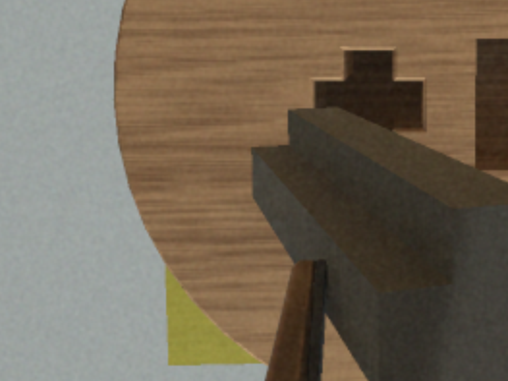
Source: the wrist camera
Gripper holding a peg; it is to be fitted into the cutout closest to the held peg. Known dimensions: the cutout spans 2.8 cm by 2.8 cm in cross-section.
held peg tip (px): [314, 168]
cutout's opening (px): [368, 105]
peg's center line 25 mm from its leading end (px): [339, 190]
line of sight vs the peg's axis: 15 degrees
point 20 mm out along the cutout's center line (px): [364, 114]
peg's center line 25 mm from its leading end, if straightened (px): [298, 192]
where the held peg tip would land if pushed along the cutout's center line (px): [328, 145]
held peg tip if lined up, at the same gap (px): [361, 120]
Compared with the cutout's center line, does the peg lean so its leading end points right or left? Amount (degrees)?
17 degrees left
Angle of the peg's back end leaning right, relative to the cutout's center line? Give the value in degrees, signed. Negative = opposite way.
17
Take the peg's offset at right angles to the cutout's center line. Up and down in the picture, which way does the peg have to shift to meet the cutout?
Up
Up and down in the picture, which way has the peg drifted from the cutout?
Down
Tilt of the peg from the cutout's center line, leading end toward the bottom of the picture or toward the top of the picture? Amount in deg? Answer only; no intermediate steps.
0 degrees
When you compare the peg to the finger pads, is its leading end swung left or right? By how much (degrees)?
17 degrees left
